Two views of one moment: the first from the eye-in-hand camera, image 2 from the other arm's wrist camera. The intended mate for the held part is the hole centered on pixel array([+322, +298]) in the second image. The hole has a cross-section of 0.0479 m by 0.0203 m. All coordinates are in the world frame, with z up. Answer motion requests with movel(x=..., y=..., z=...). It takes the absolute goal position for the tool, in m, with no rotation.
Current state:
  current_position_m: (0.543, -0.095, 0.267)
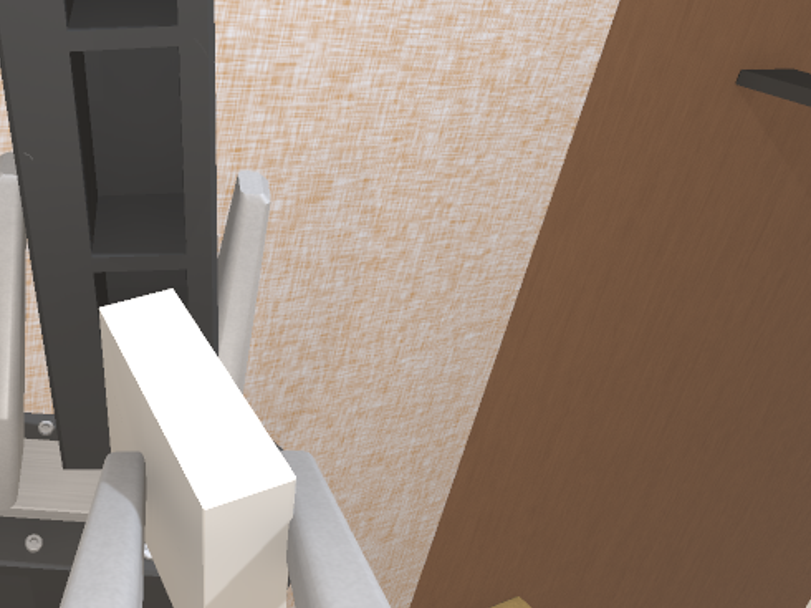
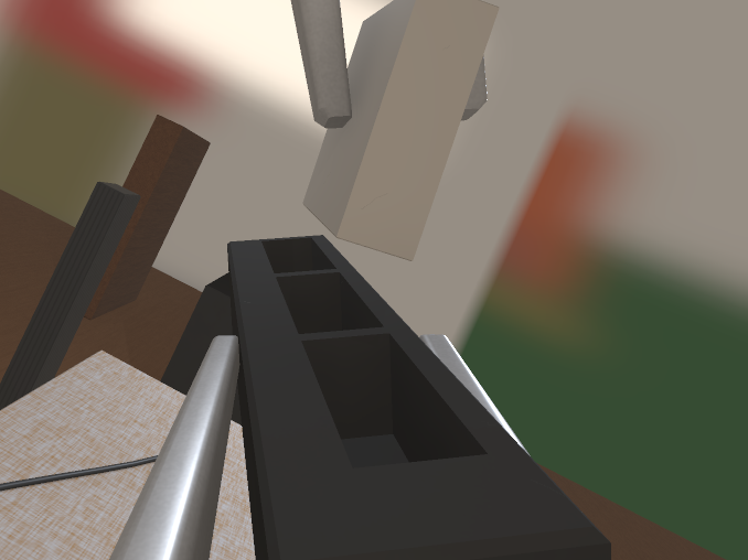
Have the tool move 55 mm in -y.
movel(x=0.543, y=-0.150, z=0.267)
